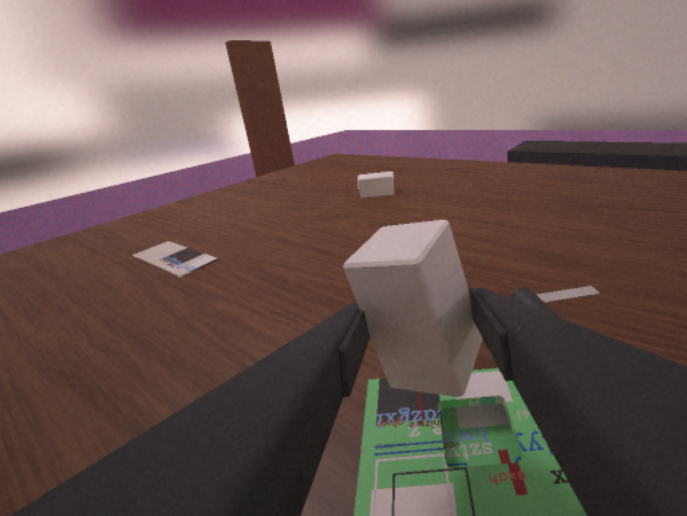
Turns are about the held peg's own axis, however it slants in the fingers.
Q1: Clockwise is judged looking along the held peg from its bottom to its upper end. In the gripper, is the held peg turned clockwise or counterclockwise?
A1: counterclockwise
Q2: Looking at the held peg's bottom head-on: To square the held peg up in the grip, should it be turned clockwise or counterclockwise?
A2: clockwise
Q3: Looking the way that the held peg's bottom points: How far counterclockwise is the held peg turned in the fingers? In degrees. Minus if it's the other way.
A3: -26.0
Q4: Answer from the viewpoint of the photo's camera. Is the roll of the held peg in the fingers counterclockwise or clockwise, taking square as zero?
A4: clockwise
